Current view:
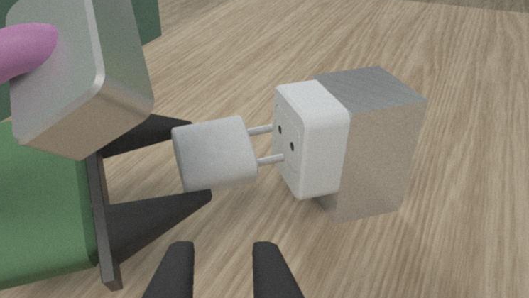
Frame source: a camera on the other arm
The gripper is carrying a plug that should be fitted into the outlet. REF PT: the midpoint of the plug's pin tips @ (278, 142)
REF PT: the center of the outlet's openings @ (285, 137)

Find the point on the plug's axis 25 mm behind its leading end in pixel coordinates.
(234, 151)
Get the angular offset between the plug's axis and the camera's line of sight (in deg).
72
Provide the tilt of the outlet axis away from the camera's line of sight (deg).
70
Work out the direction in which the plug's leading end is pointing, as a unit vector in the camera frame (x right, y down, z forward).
[0.96, -0.20, 0.17]
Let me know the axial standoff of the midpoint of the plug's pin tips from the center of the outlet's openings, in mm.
10.0
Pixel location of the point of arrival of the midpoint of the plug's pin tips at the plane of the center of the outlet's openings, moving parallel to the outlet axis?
(295, 139)
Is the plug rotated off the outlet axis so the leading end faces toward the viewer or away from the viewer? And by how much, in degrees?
1 degree toward
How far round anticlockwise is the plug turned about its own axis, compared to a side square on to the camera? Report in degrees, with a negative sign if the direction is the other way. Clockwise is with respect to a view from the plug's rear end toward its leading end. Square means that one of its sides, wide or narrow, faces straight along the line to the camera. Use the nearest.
26
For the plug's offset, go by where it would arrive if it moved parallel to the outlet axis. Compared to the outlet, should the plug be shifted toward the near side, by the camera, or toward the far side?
Toward the far side, 14.6 mm.
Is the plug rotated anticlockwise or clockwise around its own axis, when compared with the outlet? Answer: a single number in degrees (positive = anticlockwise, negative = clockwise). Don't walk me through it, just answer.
-28
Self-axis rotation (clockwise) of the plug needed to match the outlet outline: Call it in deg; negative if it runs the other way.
-28
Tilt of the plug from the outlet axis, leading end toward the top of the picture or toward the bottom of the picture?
Up
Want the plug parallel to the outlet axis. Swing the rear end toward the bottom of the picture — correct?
No
